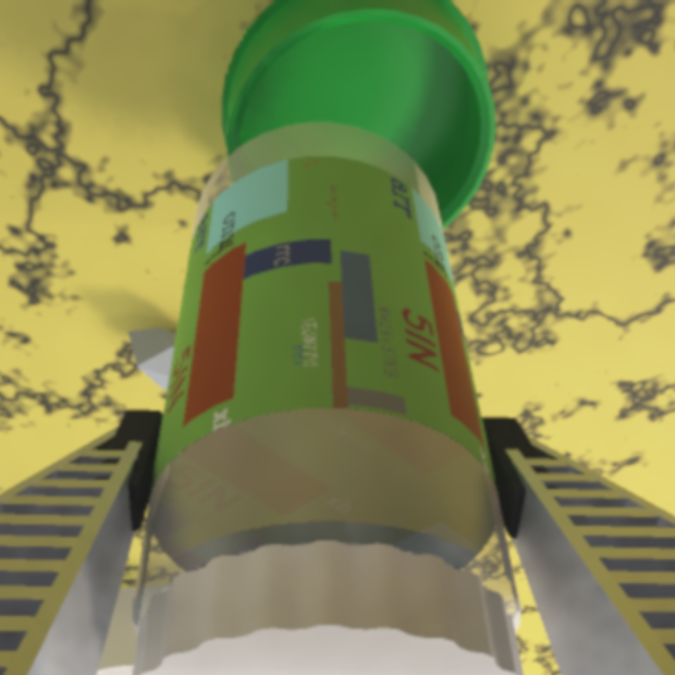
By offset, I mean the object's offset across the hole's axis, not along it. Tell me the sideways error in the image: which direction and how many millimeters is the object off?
Left, 14 mm
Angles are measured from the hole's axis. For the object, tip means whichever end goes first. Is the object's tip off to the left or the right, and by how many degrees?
The right, 2°
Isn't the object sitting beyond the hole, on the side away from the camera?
Yes
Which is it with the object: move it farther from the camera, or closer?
Move it closer to the camera, 7 mm.
